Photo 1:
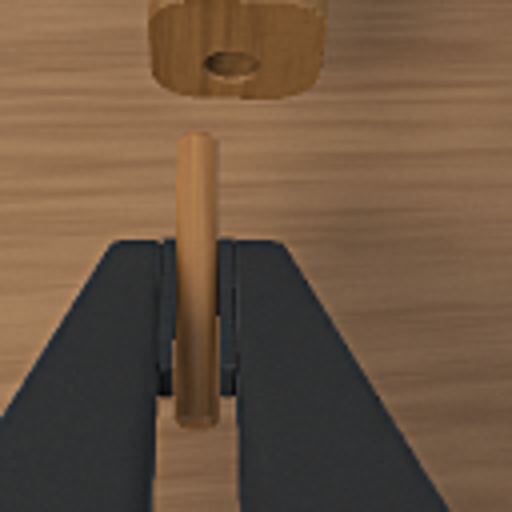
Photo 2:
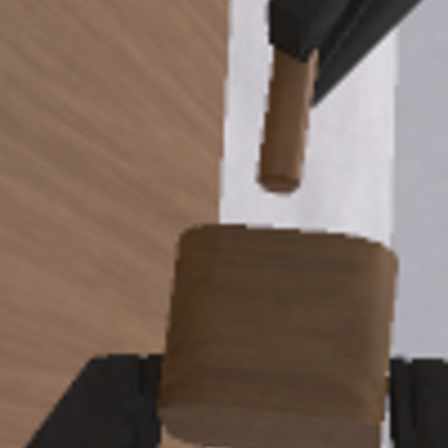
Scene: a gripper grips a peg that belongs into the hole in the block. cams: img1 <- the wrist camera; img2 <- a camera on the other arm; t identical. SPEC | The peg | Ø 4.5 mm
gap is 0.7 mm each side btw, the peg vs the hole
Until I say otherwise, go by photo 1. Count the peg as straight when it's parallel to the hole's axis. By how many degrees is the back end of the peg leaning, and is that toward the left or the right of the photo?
2°, toward the right.

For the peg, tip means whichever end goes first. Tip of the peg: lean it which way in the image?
Right

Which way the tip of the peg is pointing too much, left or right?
It points too much to the left.

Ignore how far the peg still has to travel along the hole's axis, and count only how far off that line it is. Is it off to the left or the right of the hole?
left

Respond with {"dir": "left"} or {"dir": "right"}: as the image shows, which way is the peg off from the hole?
{"dir": "left"}

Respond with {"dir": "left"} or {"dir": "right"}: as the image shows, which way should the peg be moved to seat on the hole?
{"dir": "right"}
